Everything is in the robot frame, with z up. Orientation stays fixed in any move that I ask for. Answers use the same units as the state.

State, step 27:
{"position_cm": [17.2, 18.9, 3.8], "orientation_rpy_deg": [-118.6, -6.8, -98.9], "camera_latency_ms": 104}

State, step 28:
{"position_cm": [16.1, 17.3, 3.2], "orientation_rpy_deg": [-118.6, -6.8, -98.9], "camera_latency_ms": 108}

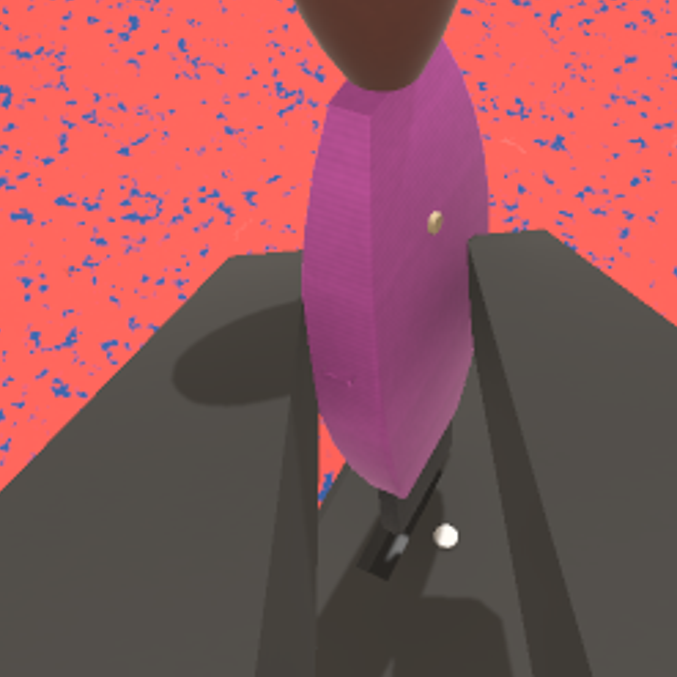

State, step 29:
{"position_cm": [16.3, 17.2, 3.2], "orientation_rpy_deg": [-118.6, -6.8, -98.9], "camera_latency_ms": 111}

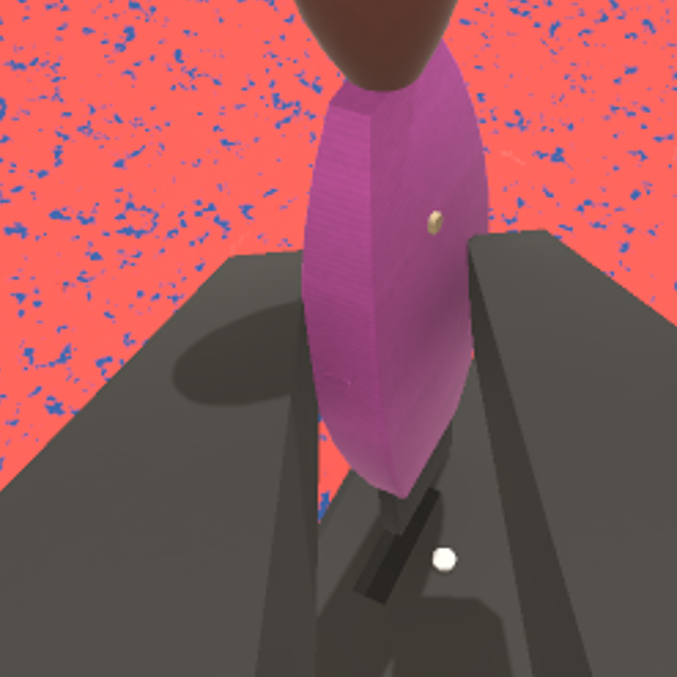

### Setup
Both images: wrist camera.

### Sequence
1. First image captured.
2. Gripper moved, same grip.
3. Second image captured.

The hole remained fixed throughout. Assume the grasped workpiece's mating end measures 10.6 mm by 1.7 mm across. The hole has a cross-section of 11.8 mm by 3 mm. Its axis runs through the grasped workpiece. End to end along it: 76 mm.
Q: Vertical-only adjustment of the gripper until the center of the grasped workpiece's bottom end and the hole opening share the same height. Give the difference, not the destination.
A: [0.0, 0.0, 0.0]
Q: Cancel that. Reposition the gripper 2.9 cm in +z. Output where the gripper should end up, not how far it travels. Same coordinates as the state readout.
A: [16.3, 17.2, 6.1]
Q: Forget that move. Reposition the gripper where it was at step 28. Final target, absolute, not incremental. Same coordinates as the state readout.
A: [16.1, 17.3, 3.2]
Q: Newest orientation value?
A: [-118.6, -6.8, -98.9]
